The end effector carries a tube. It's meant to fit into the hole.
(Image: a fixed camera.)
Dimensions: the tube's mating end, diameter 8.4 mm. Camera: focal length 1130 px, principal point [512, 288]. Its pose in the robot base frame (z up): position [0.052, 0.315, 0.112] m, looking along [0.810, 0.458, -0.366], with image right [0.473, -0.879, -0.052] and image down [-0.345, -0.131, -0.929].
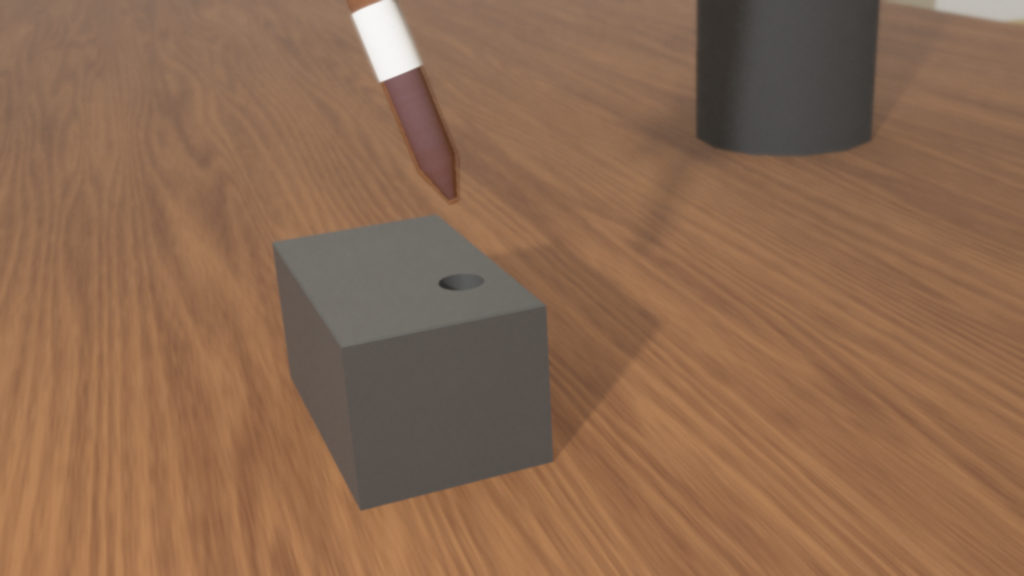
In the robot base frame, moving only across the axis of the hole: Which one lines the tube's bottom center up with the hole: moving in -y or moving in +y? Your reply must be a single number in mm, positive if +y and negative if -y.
2
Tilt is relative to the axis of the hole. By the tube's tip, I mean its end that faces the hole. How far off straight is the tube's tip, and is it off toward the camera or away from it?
9°, toward the camera
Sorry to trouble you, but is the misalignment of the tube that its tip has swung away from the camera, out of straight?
No
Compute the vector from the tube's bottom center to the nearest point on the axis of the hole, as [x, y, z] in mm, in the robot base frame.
[3.8, 2.1, 0.0]
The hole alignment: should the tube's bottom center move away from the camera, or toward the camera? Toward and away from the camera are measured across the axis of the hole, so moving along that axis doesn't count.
away
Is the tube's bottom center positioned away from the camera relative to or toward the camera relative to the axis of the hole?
toward
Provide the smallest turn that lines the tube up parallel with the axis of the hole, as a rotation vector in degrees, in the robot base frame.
[20, 2, 0]
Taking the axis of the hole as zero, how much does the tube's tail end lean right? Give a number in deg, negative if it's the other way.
-18
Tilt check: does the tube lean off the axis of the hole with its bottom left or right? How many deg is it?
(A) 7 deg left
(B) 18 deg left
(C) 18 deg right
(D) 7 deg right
C
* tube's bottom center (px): [454, 202]
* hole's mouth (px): [461, 282]
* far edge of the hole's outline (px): [460, 273]
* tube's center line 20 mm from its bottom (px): [412, 101]
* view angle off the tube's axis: 83 deg
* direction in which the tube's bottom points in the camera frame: [0.36, 0.91, 0.22]
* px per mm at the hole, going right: 5.1
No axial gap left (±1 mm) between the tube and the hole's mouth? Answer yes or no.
no
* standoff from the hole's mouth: 17 mm
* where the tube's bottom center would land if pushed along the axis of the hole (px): [460, 290]
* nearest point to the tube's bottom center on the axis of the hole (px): [455, 195]
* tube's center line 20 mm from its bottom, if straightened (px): [446, 95]
